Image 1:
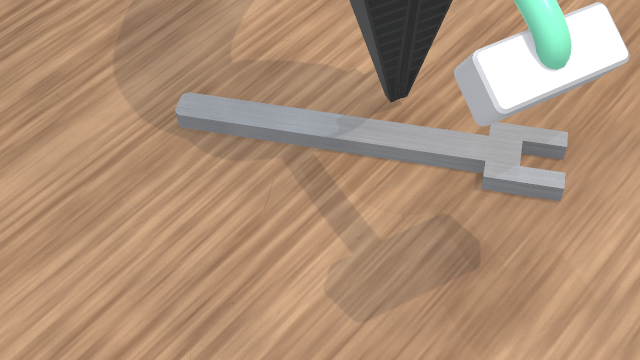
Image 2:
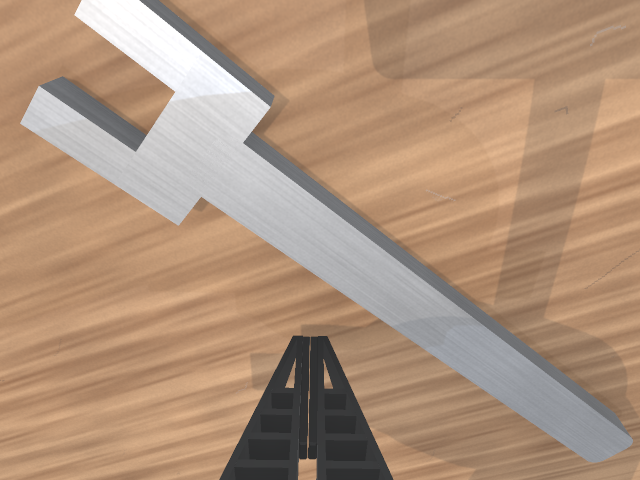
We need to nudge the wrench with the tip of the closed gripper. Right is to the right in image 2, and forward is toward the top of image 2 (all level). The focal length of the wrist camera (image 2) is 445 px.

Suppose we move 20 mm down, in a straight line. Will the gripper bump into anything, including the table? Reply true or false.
true

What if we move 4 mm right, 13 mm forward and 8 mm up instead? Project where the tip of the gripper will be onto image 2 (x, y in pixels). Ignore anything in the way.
[320, 328]
